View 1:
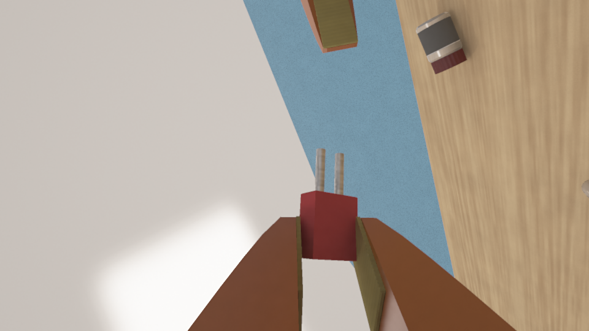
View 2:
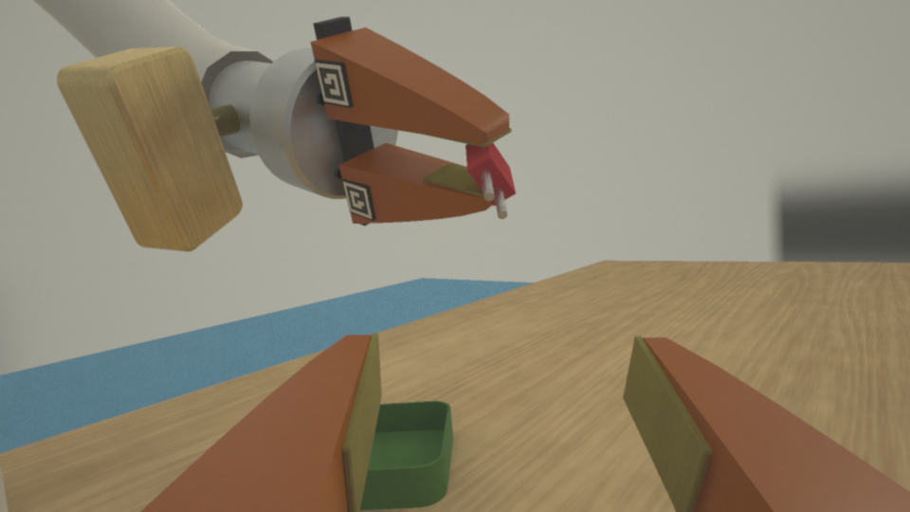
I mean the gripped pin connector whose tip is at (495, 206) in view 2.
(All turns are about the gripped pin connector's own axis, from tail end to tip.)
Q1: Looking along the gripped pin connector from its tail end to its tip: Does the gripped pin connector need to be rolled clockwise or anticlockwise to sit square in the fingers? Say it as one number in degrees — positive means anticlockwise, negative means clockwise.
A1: +29.2

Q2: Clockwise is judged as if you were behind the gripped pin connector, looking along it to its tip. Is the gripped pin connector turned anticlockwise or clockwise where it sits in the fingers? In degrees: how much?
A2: clockwise, 29.2°

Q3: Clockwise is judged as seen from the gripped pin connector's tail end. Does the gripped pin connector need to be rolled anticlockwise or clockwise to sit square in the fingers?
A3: anticlockwise
